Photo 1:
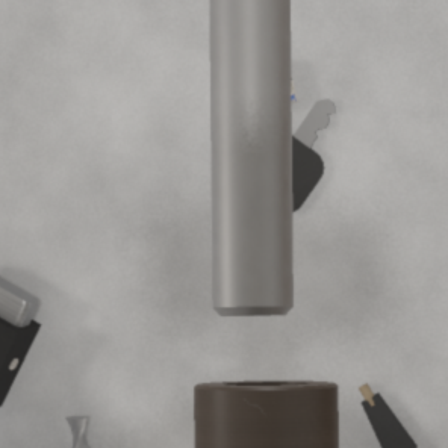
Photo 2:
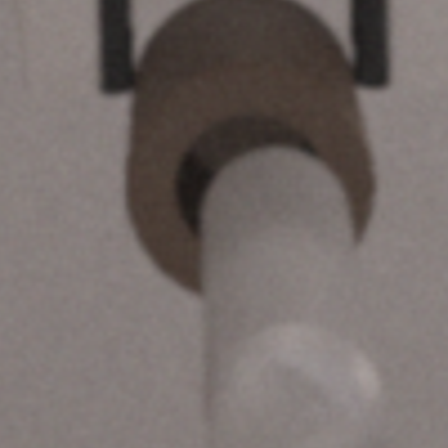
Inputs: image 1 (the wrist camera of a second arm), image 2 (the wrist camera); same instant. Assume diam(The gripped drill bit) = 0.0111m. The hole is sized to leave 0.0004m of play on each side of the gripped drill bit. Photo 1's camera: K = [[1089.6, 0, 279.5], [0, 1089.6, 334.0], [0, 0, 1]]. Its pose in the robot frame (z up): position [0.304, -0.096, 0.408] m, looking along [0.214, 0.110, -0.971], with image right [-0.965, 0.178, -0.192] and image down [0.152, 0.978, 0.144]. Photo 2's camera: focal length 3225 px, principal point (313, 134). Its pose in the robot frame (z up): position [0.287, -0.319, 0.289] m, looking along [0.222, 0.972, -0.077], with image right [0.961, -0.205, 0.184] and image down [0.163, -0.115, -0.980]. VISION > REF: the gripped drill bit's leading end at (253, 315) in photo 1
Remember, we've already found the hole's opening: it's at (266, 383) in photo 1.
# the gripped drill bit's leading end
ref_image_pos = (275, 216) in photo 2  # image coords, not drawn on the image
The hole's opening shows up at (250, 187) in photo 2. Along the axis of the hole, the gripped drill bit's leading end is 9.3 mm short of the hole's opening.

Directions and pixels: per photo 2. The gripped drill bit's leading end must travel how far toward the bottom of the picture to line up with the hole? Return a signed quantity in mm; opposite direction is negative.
0.1
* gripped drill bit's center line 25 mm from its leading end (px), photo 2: (284, 308)
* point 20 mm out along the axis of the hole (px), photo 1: (264, 237)
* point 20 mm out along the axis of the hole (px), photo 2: (255, 254)
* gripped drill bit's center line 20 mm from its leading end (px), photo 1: (251, 169)
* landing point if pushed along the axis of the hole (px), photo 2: (272, 186)
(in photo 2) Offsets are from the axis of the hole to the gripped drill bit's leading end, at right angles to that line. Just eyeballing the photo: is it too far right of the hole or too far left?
It's too far right.
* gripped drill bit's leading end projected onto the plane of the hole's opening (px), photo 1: (253, 383)
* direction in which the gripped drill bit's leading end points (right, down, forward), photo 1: [0.01, 1.00, 0.00]
